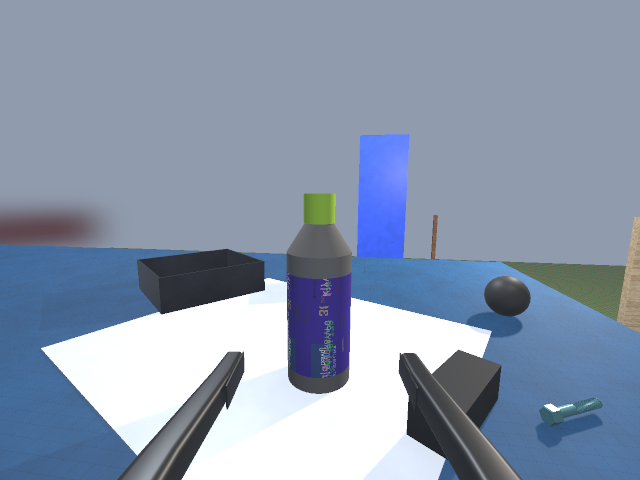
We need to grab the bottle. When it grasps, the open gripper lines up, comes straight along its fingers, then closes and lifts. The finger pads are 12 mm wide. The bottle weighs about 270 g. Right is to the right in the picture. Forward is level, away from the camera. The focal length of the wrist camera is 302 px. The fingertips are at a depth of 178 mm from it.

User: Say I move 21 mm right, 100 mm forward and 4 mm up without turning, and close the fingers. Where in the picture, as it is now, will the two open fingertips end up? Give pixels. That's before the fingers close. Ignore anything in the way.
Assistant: (293, 297) and (393, 298)

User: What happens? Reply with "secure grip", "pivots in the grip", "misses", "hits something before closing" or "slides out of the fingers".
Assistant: hits something before closing

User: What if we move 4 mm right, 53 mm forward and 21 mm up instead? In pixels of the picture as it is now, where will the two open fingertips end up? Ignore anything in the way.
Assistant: (265, 297) and (386, 298)

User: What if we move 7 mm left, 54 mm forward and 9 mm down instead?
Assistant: (253, 333) and (371, 334)

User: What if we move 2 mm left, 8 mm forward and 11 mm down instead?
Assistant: (244, 369) and (391, 371)
